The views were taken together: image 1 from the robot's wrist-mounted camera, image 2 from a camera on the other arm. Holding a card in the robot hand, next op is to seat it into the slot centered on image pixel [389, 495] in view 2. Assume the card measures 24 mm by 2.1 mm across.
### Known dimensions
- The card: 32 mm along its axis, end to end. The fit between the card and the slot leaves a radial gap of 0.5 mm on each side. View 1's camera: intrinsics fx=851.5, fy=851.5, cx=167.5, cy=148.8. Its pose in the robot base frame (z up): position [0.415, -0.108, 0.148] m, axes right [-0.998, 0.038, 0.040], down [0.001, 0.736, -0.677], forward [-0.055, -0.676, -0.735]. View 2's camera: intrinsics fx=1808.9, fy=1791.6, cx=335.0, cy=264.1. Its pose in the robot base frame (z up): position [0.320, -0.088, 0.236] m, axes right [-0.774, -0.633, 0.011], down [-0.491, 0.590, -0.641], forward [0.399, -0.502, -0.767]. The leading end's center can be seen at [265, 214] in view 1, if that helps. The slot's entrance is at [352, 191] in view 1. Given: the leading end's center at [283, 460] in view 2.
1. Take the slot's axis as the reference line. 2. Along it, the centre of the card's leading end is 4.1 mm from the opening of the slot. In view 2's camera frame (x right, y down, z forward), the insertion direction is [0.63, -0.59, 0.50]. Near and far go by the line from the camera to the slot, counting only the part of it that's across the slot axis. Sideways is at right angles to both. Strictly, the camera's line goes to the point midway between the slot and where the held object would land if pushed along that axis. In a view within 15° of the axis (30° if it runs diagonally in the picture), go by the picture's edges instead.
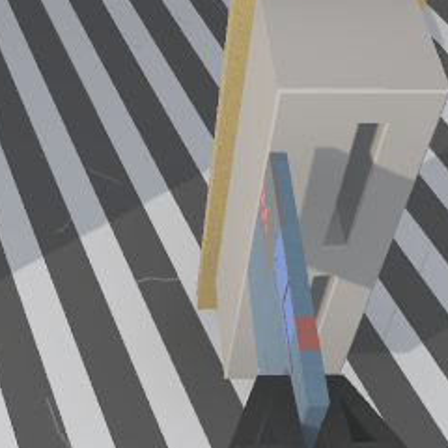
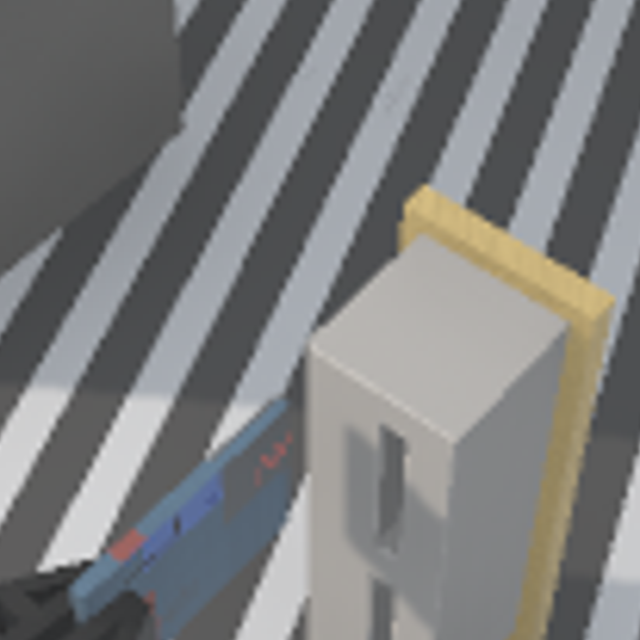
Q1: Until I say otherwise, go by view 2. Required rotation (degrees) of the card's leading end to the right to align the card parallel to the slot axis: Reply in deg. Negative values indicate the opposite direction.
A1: -1
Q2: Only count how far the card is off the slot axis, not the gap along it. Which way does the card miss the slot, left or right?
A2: left
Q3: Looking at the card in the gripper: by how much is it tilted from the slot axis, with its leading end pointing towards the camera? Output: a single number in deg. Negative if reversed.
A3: 0
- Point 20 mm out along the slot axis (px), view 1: [384, 323]
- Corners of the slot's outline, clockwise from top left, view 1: [360, 125], [385, 125], [346, 247], [324, 247]
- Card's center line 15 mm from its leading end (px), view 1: [279, 315]
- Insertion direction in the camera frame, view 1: [-0.04, -0.74, 0.68]
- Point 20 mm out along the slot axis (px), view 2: [274, 615]
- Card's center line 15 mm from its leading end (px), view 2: [195, 545]
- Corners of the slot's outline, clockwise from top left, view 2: [381, 425], [404, 440], [396, 559], [375, 544]
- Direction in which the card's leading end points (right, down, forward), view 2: [0.64, -0.58, 0.51]
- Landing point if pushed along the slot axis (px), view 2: [306, 437]
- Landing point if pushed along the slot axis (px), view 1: [261, 190]
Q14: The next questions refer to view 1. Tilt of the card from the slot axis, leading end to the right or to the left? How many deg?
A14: 0°
